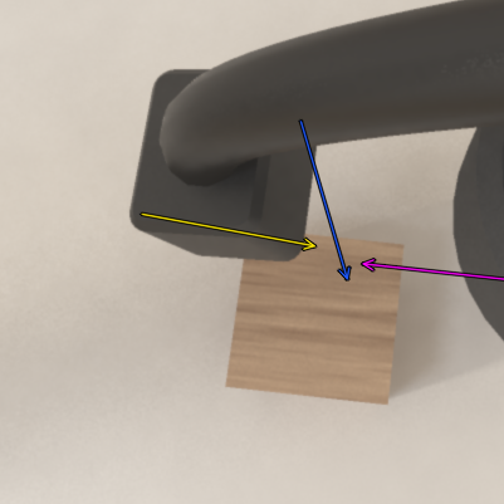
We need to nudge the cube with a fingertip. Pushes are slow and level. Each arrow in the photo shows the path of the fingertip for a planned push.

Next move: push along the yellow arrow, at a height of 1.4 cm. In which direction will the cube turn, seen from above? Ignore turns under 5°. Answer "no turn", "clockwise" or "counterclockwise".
clockwise
